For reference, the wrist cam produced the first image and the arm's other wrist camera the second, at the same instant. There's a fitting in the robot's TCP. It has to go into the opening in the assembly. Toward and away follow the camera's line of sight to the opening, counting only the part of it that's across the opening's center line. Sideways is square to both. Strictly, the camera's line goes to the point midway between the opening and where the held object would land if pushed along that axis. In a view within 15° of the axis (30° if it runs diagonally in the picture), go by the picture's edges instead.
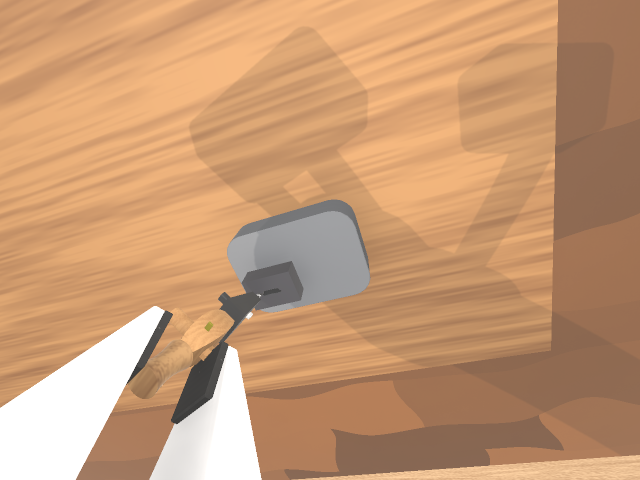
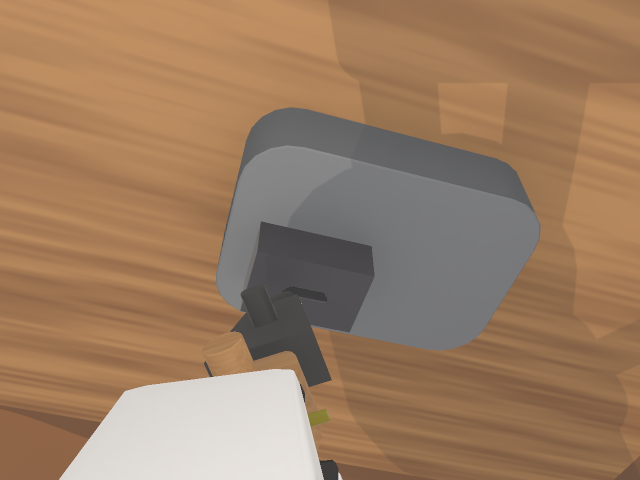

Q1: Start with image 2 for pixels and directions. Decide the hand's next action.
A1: Tilt the fitting's rear end 19.9 degrees to the far side, pivoting on its tip. Twist it 34.8 degrees clockwise, as seen from its rear end. Move the fitting 4.8 mm right and 1.3 mm to the far side. Then slide it straight in.
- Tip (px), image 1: (259, 296)
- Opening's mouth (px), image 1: (271, 291)
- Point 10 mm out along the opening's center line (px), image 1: (266, 306)
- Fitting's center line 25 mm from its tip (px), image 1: (228, 319)
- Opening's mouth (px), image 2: (305, 294)
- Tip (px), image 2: (280, 295)
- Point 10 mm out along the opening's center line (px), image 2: (304, 332)
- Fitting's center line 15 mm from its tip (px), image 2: (274, 331)
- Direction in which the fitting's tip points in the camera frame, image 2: [-0.01, -0.31, 0.95]
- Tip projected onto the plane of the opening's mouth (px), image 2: (281, 287)
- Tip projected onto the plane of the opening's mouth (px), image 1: (261, 293)
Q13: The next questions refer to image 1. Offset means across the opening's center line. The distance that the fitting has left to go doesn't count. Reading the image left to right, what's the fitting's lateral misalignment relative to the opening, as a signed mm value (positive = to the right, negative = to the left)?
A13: -4.0 mm
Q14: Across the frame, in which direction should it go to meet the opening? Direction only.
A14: right
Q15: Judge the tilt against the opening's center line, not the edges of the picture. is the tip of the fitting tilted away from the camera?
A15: yes
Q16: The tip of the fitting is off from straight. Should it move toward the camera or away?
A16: toward
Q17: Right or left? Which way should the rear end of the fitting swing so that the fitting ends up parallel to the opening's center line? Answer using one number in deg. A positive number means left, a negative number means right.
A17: -16.6
